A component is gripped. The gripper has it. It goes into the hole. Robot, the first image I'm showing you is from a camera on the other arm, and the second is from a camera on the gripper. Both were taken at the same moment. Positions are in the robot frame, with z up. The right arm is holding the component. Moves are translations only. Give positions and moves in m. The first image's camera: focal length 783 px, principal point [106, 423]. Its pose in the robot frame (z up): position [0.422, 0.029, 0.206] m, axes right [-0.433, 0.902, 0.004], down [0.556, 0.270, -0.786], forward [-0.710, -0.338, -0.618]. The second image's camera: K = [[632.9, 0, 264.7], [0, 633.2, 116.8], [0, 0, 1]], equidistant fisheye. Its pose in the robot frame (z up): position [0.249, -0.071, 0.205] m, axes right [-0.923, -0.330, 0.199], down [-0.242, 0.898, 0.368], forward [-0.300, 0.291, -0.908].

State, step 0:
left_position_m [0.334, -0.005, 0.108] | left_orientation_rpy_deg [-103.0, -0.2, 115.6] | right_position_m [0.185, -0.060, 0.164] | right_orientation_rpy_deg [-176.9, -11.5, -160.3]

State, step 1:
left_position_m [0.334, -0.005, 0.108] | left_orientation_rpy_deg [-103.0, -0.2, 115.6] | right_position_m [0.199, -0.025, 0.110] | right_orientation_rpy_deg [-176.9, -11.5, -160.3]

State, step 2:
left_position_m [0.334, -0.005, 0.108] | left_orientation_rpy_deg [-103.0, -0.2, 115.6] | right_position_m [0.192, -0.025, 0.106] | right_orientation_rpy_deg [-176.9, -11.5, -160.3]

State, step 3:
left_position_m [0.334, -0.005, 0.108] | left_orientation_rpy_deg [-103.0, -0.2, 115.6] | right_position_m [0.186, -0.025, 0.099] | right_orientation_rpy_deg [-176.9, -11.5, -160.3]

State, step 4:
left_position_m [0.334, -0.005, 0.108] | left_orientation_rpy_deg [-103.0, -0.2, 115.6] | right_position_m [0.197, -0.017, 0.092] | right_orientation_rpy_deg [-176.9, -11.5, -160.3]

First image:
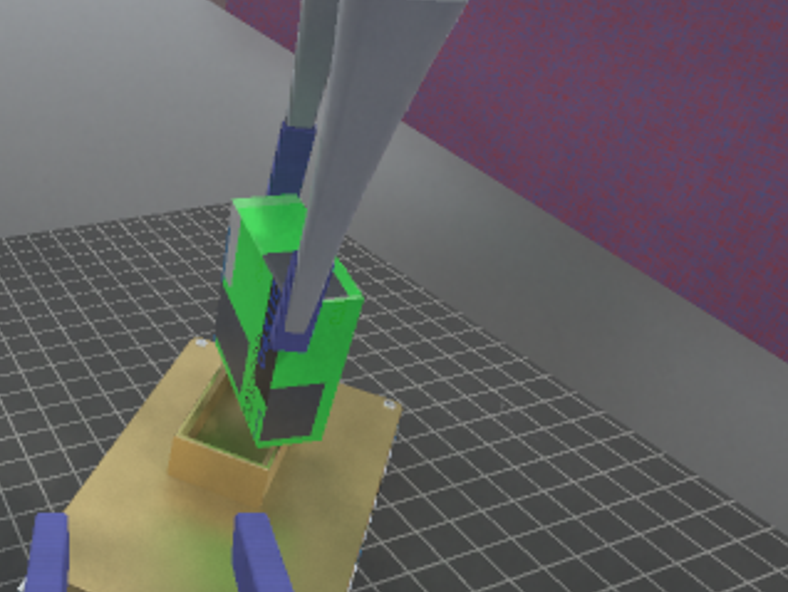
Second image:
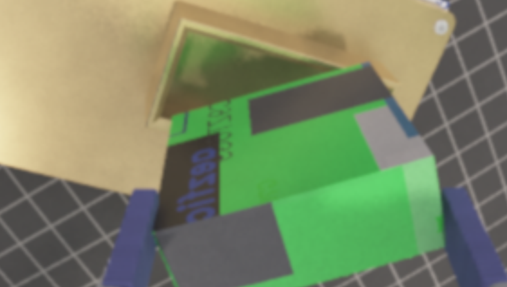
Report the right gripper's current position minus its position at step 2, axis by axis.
[0.005, 0.008, -0.014]
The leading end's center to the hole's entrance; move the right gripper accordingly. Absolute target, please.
[0.198, -0.020, 0.088]
